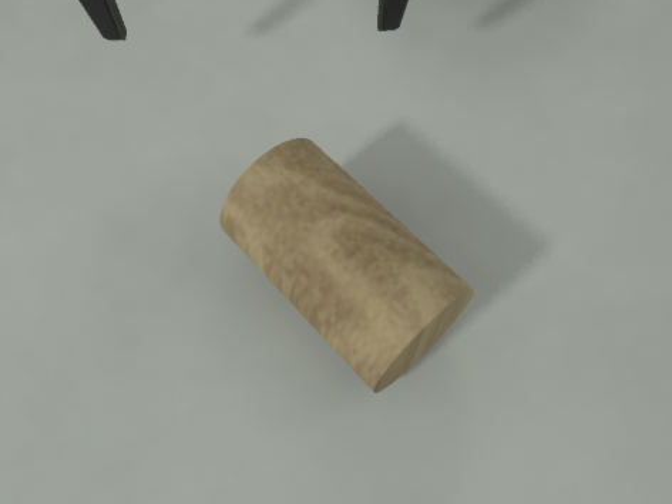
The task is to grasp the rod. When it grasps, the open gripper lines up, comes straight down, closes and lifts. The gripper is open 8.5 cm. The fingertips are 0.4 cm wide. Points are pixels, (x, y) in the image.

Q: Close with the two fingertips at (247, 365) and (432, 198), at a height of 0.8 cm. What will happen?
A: It's held firmly, and lifts cleanly.
